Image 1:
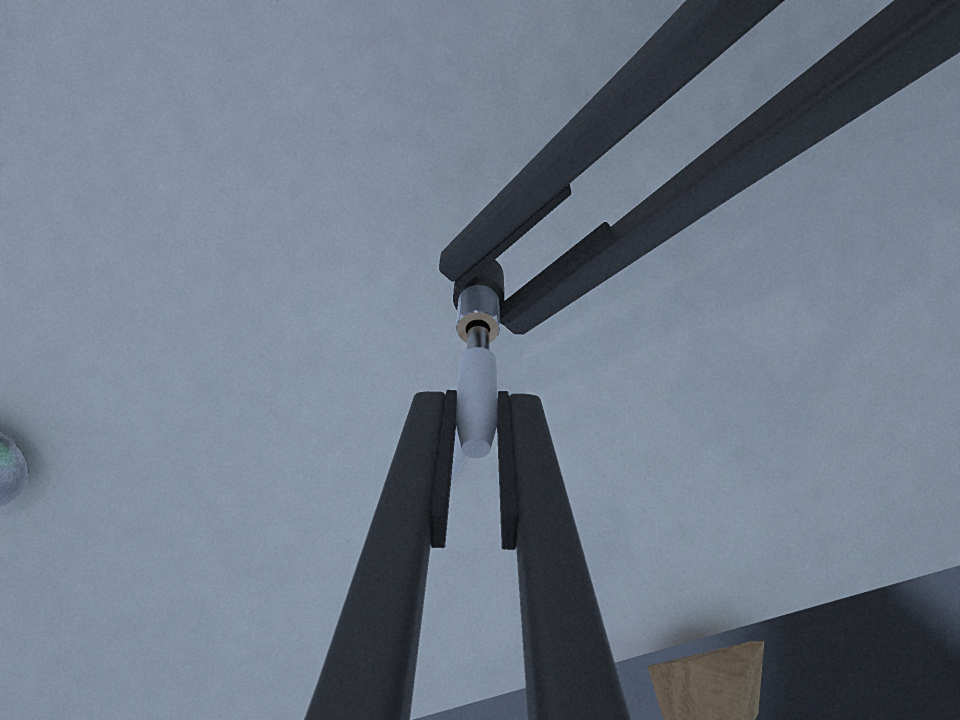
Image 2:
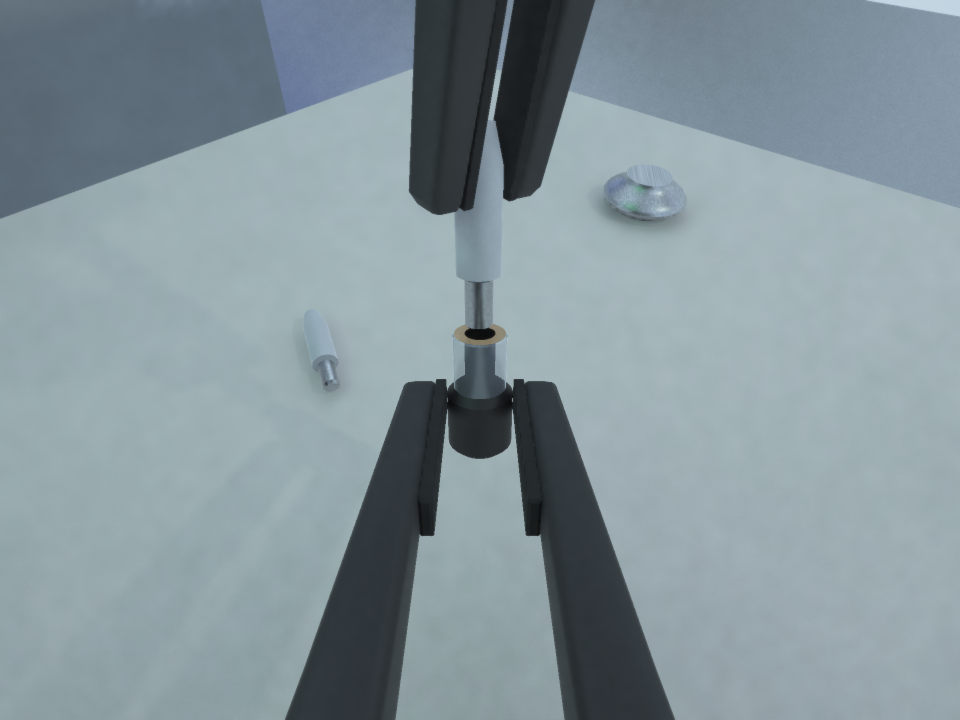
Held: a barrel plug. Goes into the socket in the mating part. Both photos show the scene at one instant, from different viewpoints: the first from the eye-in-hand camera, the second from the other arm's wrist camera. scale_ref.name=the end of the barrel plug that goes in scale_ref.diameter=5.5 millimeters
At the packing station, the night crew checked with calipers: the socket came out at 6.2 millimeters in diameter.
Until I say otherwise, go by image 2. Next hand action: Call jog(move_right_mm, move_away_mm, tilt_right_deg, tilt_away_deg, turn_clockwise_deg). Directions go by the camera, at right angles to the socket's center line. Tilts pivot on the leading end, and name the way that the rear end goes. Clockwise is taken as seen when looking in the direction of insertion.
jog(0.2, 0.1, 0, 0, 0)
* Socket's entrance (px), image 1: (477, 329)
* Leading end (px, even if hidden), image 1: (478, 333)
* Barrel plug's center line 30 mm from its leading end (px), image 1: (476, 421)
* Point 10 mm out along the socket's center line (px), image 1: (477, 354)
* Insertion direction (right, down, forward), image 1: [0.01, -0.64, 0.77]
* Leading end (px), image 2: (479, 327)
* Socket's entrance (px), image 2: (479, 333)
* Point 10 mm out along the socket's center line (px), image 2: (479, 285)
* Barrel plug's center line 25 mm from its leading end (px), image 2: (478, 197)
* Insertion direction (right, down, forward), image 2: [0.00, 0.88, 0.48]
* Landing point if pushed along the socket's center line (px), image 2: (479, 333)
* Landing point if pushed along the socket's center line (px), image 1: (478, 329)
